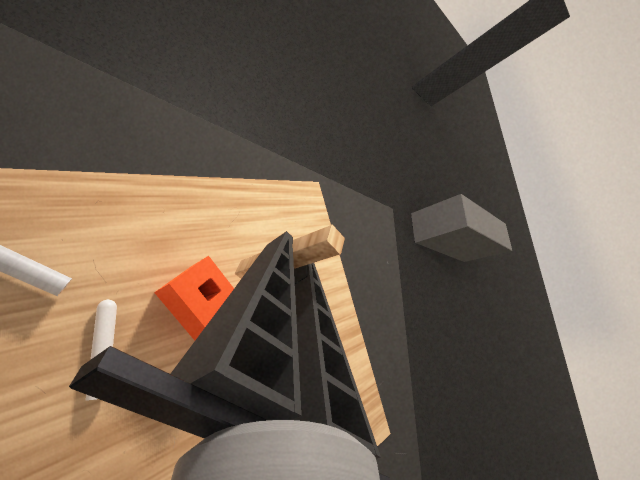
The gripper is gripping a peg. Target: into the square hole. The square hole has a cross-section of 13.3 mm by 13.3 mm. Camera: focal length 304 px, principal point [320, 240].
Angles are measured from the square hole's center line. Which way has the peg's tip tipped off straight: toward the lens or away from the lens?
Toward the lens, by 9°.
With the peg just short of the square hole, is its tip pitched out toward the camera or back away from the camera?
Out toward the camera
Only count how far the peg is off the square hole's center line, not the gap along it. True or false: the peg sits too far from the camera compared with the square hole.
True
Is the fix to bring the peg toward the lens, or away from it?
Toward the lens, 6.9 mm.
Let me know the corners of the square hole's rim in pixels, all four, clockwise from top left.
[197, 288], [211, 277], [221, 290], [208, 301]
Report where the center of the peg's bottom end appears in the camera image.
[244, 271]
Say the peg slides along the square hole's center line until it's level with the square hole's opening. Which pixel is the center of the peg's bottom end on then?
[216, 283]
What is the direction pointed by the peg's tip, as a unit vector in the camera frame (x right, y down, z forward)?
[-0.76, 0.28, 0.59]
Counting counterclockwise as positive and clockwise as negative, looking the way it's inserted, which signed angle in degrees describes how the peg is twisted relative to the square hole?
20°
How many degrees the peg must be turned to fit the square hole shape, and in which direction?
20° clockwise
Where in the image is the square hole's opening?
[209, 289]
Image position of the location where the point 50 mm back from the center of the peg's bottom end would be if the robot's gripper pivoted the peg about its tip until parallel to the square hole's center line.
[287, 253]
